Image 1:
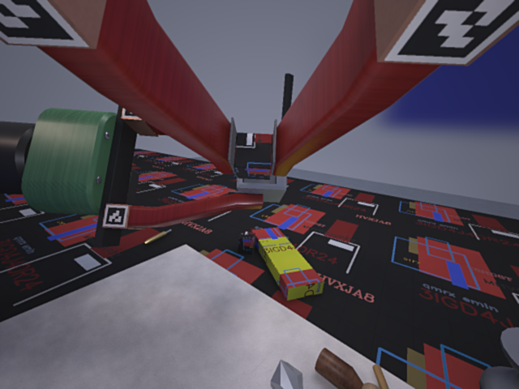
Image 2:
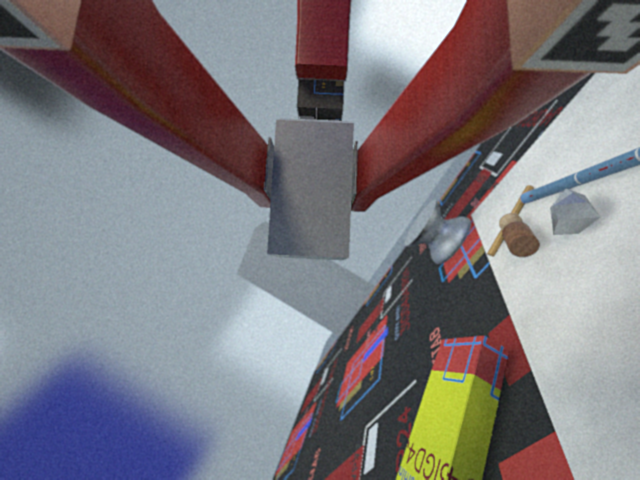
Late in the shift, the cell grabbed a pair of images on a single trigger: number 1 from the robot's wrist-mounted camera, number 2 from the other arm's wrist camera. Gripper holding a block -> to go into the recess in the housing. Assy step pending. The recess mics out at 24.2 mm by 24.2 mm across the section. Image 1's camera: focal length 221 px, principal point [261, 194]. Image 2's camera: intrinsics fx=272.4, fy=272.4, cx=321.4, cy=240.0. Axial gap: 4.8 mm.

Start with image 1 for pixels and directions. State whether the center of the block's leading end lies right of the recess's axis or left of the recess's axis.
left

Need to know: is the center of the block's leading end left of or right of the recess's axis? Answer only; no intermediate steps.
left

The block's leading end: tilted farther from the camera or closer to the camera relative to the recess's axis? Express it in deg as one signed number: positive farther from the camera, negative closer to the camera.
0

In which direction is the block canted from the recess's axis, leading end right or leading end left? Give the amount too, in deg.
0°
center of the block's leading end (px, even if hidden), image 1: [254, 164]
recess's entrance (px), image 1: [260, 166]
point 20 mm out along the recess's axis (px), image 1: [260, 157]
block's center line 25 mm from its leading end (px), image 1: [253, 150]
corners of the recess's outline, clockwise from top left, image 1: [244, 150], [277, 151], [276, 184], [242, 182]
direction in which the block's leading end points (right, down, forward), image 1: [0.00, 0.18, 0.98]
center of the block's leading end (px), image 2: [320, 121]
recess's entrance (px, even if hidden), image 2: [320, 134]
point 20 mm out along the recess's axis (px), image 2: [321, 98]
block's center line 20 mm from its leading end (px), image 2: [321, 84]
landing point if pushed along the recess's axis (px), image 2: [319, 131]
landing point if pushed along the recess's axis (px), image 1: [255, 166]

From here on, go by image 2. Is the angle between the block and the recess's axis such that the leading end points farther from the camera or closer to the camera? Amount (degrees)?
0°

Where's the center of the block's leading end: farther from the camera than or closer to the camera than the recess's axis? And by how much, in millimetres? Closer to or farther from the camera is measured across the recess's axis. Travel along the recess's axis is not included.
closer, 4 mm
